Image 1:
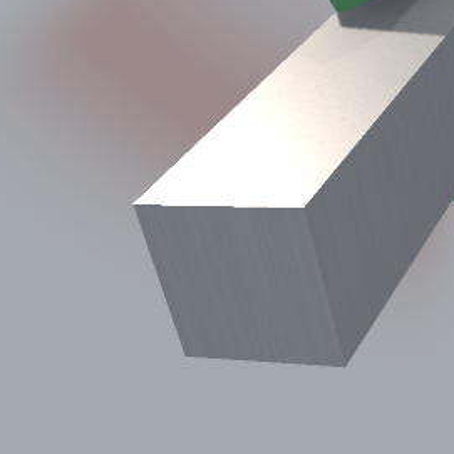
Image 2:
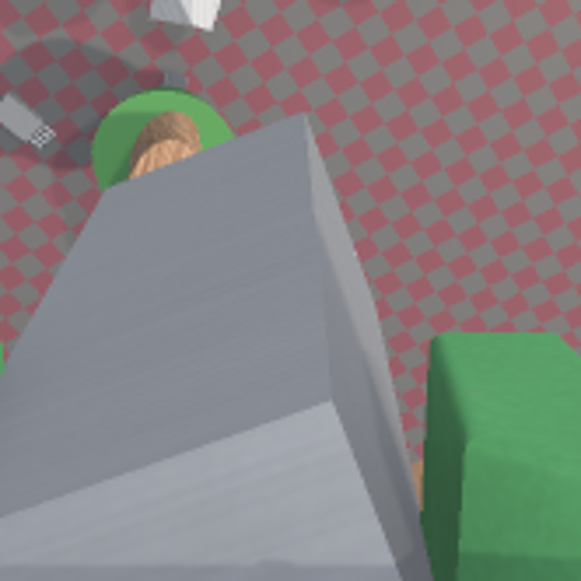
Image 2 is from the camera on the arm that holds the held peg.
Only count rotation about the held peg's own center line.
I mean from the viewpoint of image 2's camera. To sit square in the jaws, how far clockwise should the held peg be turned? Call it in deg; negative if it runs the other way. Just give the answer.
+21.1
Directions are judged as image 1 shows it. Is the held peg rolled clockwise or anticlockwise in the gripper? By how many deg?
clockwise, 21.1°
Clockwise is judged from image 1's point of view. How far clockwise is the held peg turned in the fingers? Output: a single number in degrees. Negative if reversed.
+21.1
